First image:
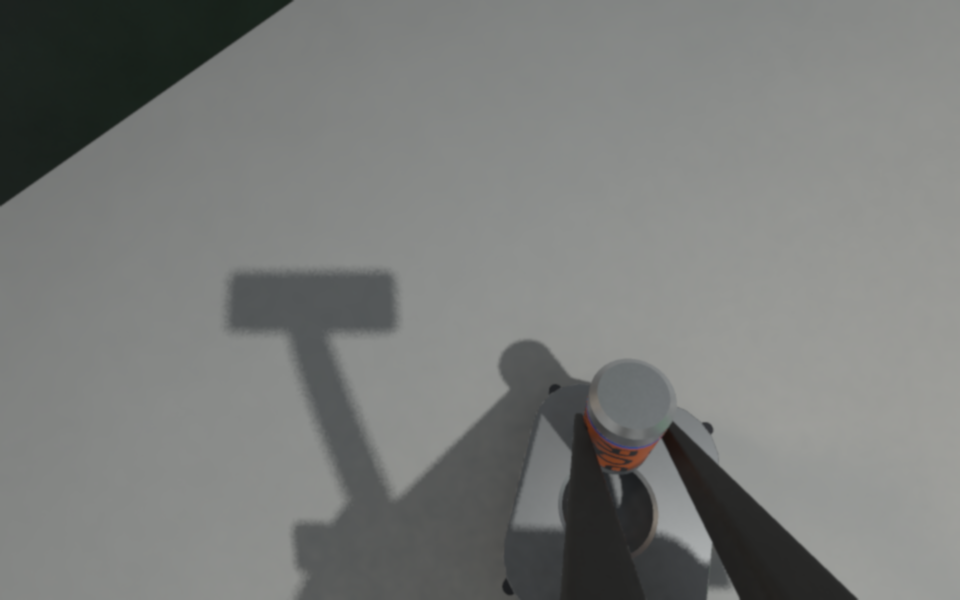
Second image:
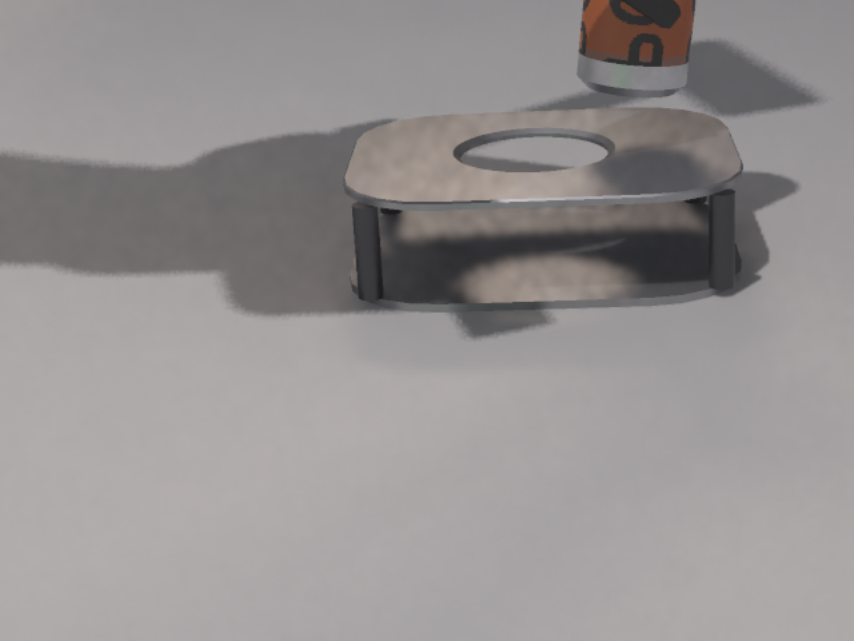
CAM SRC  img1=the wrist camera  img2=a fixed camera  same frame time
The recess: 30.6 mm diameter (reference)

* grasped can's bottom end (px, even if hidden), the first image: [613, 441]
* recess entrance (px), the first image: [607, 507]
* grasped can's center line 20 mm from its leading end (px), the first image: [621, 423]
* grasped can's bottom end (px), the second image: [630, 88]
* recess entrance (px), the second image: [533, 149]
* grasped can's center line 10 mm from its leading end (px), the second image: [635, 39]
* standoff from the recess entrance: 11 mm
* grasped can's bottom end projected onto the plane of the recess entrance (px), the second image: [630, 141]
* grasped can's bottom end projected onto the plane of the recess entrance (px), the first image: [609, 446]

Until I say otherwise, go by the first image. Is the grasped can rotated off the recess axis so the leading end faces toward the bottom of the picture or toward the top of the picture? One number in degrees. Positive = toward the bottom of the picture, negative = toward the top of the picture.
+7

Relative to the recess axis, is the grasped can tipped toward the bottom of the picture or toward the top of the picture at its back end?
up

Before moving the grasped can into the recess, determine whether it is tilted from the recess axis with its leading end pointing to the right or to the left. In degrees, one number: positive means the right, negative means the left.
0

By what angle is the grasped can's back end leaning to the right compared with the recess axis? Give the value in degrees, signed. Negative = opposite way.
0

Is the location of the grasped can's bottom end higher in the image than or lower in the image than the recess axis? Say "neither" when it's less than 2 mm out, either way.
higher

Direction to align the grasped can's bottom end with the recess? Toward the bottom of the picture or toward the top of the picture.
down
